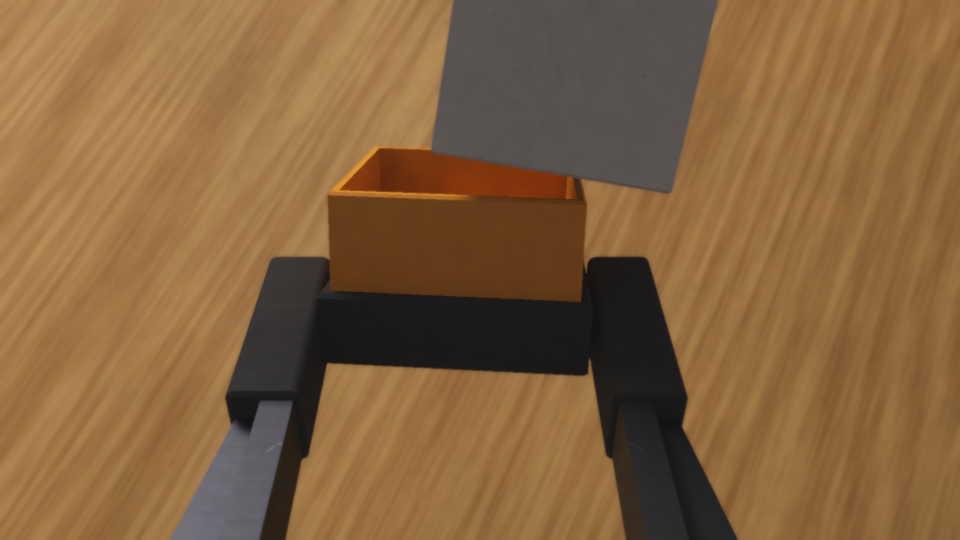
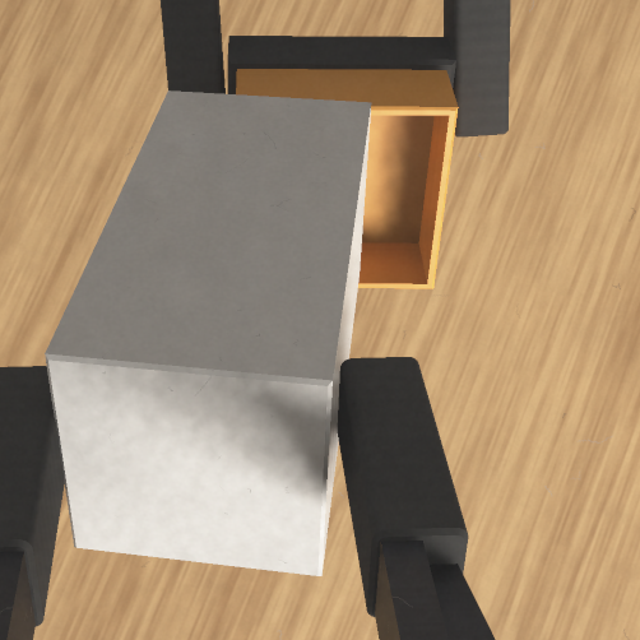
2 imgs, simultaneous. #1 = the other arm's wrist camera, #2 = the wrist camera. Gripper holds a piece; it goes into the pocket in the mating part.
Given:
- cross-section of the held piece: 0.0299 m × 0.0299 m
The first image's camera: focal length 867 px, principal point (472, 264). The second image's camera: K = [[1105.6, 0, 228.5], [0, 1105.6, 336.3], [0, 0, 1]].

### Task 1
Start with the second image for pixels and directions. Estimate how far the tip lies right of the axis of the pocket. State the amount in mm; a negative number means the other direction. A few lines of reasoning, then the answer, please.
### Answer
Tip at (268, 184), pocket at (340, 203)
Gap along the axis ≈ 4.2 mm
Pushed straight in, it lands at (268, 171)
Its miss has a component of 70.0 px left
Scale that way ≈ 6.31 px/mm
Offset = 70.0 / 6.31 = 11.1 mm
Answer: -11.1

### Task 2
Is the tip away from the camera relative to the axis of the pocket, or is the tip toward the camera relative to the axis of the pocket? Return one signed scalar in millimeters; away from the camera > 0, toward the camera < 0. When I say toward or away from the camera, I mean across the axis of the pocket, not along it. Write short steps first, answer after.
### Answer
The second image: tip at (268, 184), pocket at (340, 203)
The first image: tip at (547, 152), pocket at (466, 170)
Let g be the gap along the axis, d the offset away from the second image's camera, and s the offset to the right in the second image
s ≈ -11.1 mm
In the second image it looks -4.3 mm out along the axis: 0.52 g + 0.85 d + 0.05 s = -4.3
In the first image it looks 2.7 mm out along the axis: 0.98 g + 0.2 d = 2.7
Solving: g = 4.2 mm, d = -7.0 mm
Answer: -7.0

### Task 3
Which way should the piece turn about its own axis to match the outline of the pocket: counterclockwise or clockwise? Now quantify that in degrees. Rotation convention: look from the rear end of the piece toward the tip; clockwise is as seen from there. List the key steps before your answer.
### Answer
Across its tip, its midline runs from (176, 178) to (362, 191)
Matched to the pocket, that would run from (176, 177) to (362, 192)
So it's rolled about 1° counterclockwise
Answer: Clockwise, 1°

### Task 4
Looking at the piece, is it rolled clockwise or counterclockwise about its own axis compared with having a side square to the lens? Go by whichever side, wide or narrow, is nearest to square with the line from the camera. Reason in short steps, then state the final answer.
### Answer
Across its tip, its midline runs from (176, 178) to (362, 191)
Square to the camera, that would run from (177, 160) to (359, 208)
So it's rolled about 13° counterclockwise
Answer: Counterclockwise

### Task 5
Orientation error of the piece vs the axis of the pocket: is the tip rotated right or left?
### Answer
Right

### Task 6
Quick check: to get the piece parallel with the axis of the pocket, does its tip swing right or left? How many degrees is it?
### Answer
Left, 8°
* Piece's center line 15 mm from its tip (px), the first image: (568, 42)
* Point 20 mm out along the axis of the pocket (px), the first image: (468, 30)
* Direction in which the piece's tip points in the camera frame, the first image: [-0.16, 0.94, 0.31]
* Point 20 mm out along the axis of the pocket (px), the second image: (348, 274)
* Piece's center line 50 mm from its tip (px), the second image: (212, 394)
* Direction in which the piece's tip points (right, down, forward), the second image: [0.16, -0.61, 0.78]
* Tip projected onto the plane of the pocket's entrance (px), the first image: (546, 181)
